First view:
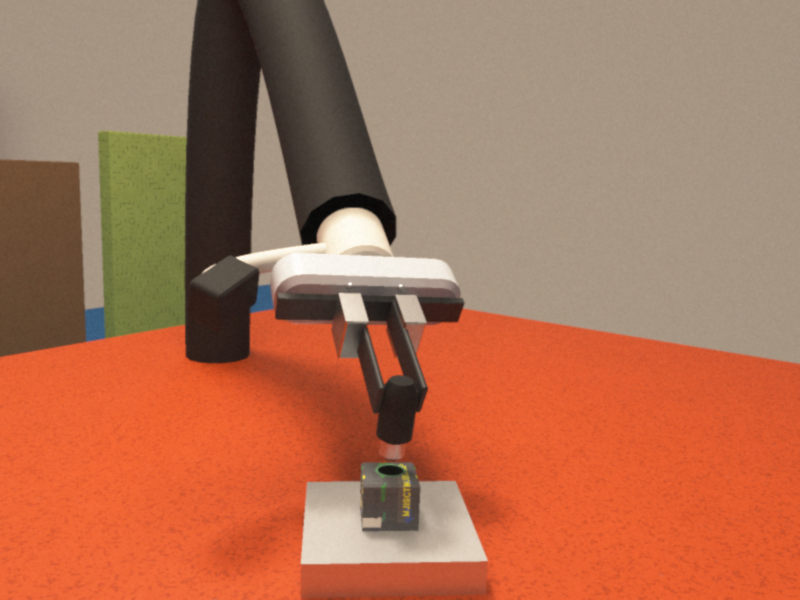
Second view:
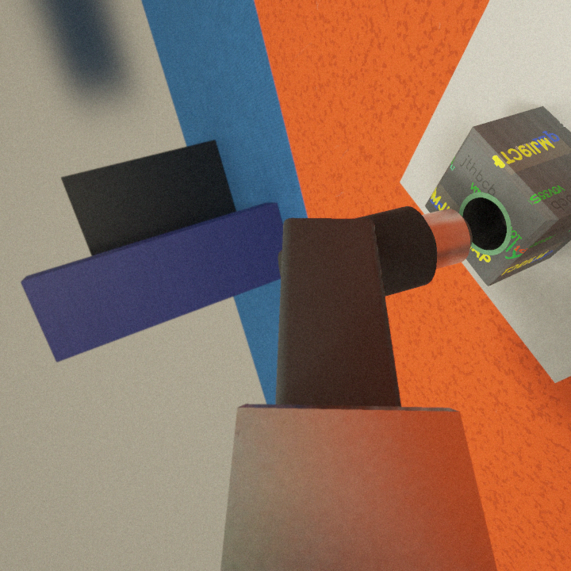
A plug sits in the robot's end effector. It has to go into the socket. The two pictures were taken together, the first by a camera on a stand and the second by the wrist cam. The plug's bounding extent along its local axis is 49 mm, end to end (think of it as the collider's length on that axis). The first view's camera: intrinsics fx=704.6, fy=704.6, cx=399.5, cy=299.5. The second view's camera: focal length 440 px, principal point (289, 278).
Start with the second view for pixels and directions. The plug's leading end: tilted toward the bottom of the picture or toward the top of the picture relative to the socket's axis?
Down
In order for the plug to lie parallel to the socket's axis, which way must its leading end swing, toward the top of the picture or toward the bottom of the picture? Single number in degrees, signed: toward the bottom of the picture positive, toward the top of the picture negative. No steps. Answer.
-6
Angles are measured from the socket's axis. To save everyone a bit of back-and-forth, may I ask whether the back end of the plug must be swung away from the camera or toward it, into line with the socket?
Toward
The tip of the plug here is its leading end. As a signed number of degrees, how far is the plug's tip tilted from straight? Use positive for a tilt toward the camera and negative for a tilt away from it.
+7°
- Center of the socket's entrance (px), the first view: (390, 470)
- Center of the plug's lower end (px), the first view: (391, 456)
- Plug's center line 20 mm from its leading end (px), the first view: (395, 425)
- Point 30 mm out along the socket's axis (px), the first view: (392, 421)
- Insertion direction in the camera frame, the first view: [-0.04, 0.98, 0.17]
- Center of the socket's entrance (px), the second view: (483, 224)
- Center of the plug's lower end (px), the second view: (459, 234)
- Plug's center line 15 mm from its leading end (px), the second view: (409, 247)
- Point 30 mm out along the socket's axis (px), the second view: (395, 258)
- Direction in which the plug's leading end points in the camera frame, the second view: [0.95, -0.25, 0.20]
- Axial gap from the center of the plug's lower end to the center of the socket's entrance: 9 mm
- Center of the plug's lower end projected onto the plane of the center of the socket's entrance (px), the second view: (483, 224)
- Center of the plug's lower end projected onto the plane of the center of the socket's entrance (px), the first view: (390, 470)
